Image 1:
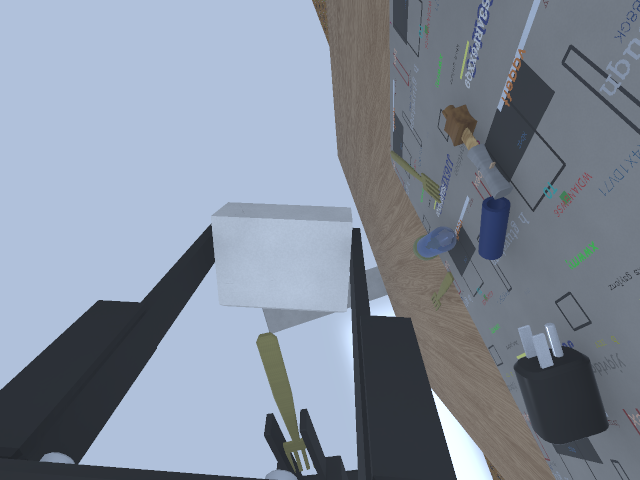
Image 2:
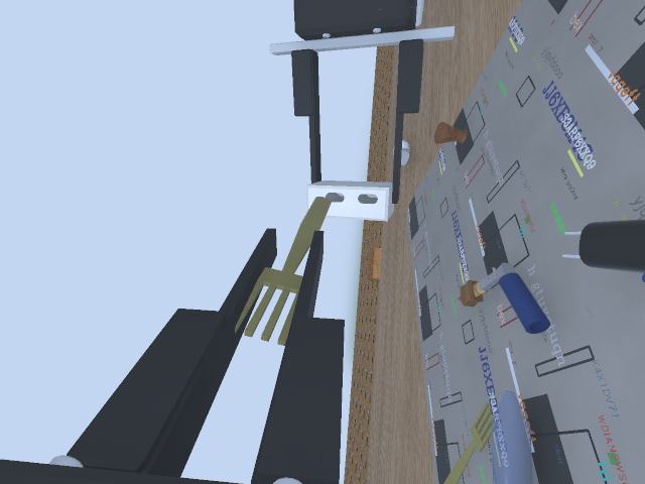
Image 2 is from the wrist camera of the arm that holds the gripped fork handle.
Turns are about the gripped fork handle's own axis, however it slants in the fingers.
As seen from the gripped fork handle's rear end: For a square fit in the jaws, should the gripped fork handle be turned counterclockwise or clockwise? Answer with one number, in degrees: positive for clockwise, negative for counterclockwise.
-9.6
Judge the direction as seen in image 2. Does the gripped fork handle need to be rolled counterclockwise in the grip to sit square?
yes
